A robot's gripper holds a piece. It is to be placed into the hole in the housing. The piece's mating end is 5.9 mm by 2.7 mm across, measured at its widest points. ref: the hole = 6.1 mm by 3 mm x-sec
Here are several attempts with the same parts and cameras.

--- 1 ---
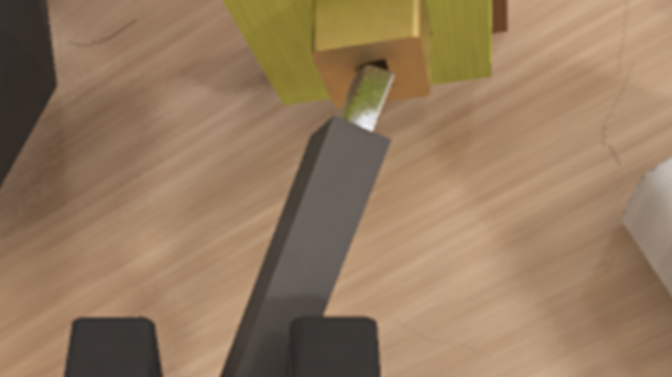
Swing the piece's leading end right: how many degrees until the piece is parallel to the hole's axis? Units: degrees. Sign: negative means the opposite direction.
-21
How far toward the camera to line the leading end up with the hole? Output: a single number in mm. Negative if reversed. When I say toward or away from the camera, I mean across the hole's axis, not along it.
-1.6
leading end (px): [372, 76]
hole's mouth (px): [373, 75]

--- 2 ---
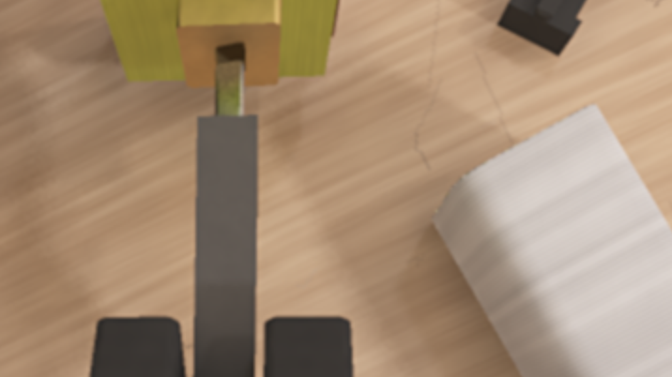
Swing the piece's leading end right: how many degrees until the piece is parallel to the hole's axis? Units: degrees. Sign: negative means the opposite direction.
0
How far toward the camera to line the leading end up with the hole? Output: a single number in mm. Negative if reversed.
0.0
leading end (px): [230, 74]
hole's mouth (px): [230, 57]

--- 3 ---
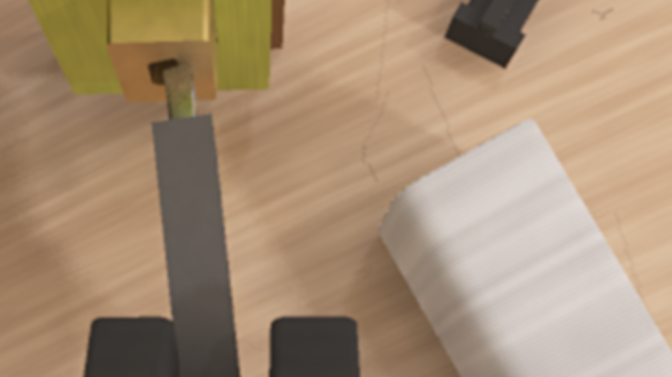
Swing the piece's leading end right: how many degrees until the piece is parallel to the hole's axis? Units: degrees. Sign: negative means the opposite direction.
7
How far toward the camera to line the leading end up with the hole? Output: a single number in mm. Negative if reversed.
-0.1
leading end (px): [179, 77]
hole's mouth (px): [164, 73]

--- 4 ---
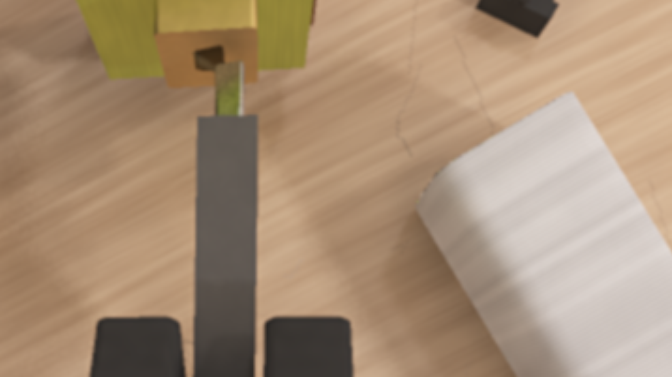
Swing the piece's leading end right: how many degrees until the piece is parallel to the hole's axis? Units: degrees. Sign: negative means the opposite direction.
-2
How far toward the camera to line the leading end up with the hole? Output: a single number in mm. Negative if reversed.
-0.9
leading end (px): [230, 74]
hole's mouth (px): [209, 60]

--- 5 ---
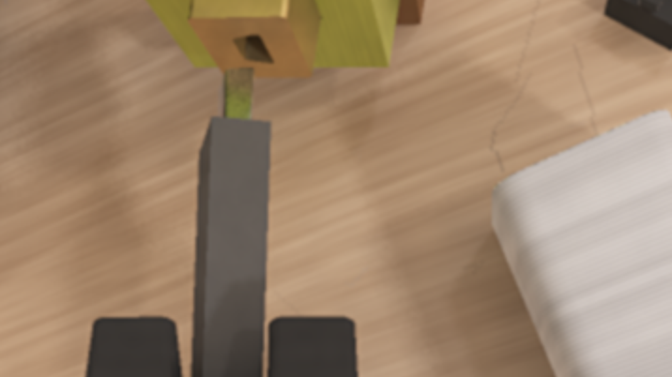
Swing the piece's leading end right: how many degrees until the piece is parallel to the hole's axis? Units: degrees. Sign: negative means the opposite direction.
7
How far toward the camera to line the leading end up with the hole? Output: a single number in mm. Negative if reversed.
1.2
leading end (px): [235, 80]
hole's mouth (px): [252, 49]
